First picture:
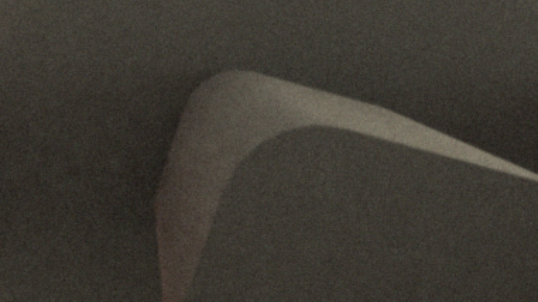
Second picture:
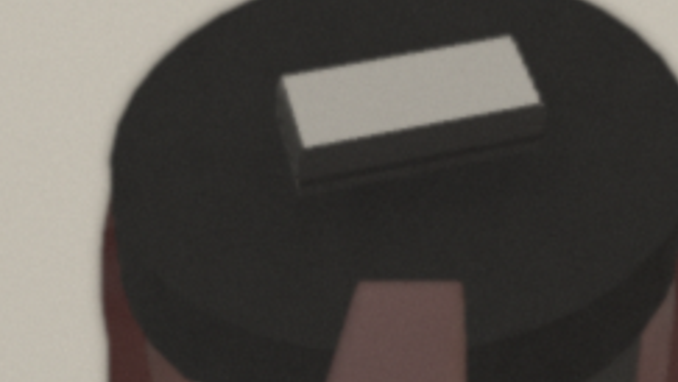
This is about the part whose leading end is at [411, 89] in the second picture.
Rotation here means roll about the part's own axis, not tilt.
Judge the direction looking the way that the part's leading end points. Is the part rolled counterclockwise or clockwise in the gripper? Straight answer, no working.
Clockwise
